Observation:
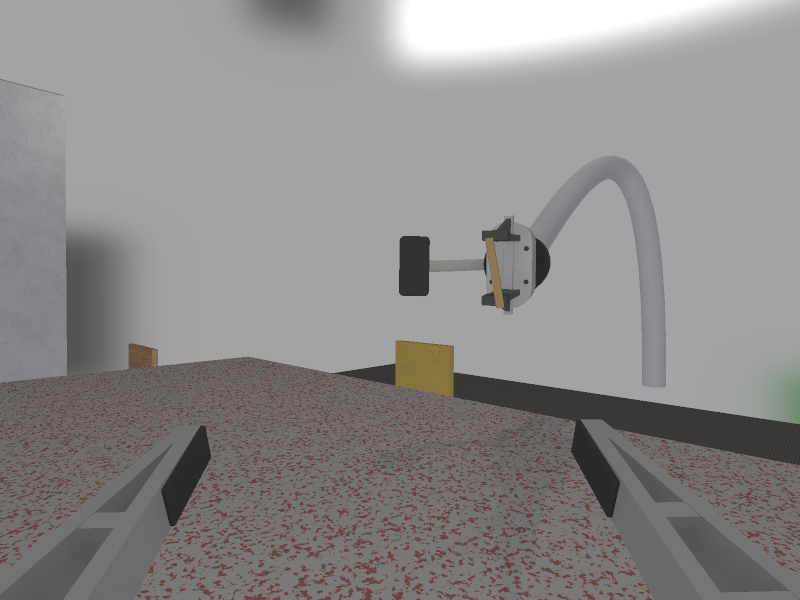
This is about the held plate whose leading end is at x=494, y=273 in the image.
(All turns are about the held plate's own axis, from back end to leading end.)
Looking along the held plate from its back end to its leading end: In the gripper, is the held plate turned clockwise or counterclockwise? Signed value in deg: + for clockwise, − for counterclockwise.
+10
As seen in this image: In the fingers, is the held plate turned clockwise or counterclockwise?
counterclockwise
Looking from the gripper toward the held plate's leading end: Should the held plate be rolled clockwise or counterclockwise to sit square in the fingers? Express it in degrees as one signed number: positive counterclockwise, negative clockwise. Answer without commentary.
+10
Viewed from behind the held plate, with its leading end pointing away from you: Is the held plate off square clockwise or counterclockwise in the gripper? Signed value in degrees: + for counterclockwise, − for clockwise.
-10
